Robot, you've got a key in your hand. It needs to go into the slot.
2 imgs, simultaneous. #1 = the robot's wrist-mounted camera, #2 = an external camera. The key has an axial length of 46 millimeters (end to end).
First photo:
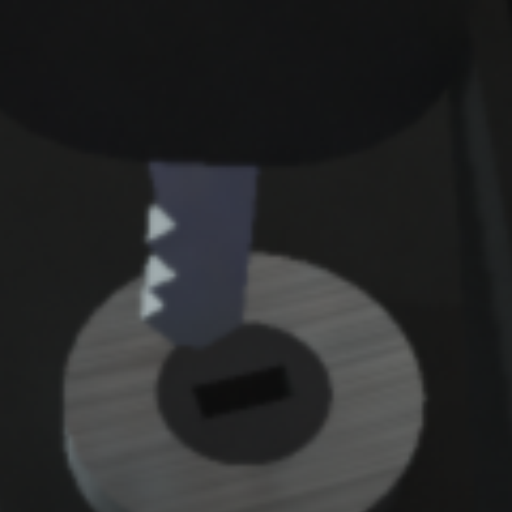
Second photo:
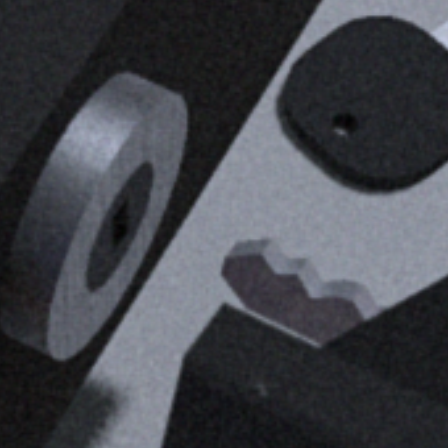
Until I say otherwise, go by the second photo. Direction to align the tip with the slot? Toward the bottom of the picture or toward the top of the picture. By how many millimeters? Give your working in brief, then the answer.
Tip at (228, 257), slot at (119, 227)
Gap along the axis ≈ 10.9 mm
Pushed straight in, it lands at (116, 205)
Its miss has a component of 18.7 px toward the top of the picture
Scale that way ≈ 11.47 px/mm
Offset = 18.7 / 11.47 = 1.6 mm
Answer: down, 1.6 mm
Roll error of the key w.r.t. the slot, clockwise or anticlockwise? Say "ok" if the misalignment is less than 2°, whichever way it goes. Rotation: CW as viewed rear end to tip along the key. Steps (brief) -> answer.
Across its tip, its midline runs from (226, 266) to (230, 249)
Matched to the slot, that would run from (228, 263) to (229, 251)
So it's rolled about 19° clockwise
Answer: clockwise
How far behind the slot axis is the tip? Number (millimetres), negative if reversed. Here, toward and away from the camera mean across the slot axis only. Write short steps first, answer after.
The second photo: tip at (228, 257), slot at (119, 227)
The first photo: tip at (190, 331), slot at (244, 392)
Let g be the gap along the axis, d the offset away from the second photo's camera, and s the offset downward in the second photo
s ≈ -1.6 mm
In the second photo it looks 9.5 mm out along the axis: 0.97 g + 0.25 d = 9.5
In the first photo it looks -3.9 mm across the axis (right is positive): 0.62 d + 0.79 s = -3.9
Solving: g = 10.9 mm, d = -4.3 mm
Answer: -4.3
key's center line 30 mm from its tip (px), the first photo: (207, 15)
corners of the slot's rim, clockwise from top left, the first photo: (191, 387), (283, 364), (297, 396), (203, 419)
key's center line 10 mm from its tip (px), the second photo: (334, 308)
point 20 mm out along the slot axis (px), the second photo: (324, 324)
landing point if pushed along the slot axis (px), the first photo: (185, 413)
